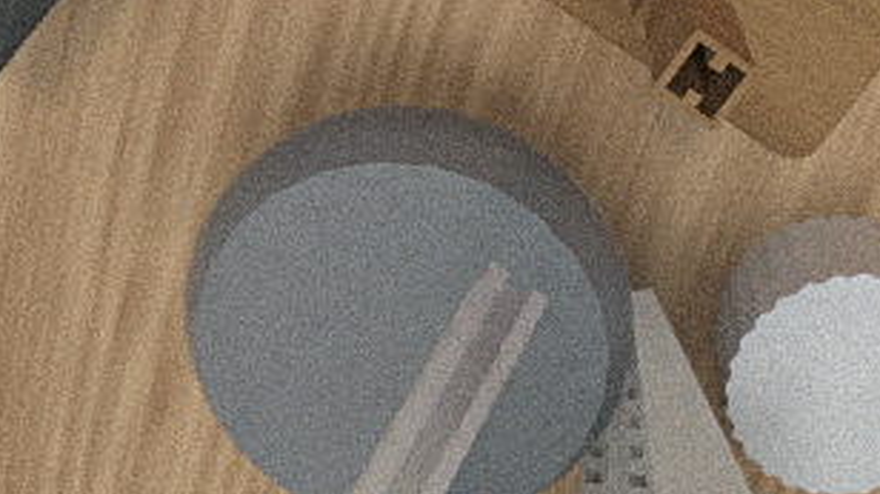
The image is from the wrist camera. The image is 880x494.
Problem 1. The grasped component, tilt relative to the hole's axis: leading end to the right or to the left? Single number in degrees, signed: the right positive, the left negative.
22

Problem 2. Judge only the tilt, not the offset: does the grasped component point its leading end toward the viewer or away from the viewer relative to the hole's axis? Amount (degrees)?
toward, 23°

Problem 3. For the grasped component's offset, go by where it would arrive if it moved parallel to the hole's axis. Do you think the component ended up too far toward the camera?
No

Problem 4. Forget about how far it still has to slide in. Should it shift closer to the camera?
Yes

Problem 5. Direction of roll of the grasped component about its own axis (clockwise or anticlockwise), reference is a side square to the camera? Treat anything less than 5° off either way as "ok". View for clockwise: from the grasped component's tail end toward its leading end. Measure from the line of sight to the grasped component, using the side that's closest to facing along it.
clockwise

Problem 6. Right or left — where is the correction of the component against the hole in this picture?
Right
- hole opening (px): [705, 81]
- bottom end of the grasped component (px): [508, 295]
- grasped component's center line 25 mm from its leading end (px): [414, 462]
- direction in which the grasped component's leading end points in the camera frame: [0.42, -0.68, 0.60]
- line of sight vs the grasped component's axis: 55°
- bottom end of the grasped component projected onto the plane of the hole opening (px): [526, 143]
